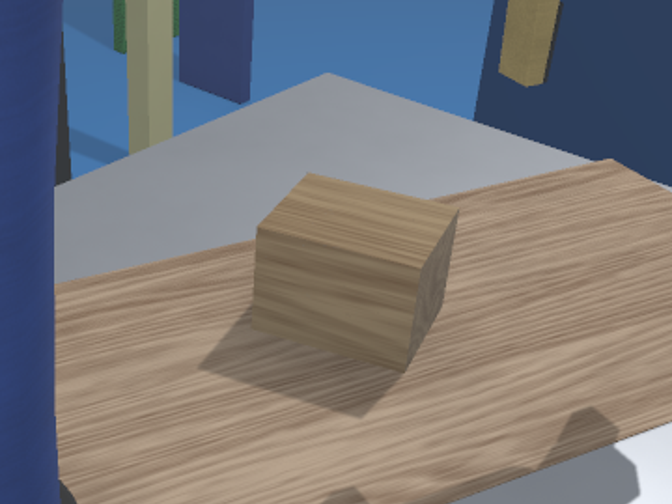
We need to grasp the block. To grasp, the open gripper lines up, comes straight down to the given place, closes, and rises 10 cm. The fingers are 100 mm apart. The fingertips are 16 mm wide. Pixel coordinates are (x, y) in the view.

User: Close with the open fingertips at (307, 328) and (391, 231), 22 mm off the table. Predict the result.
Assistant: It's held firmly, and lifts cleanly.
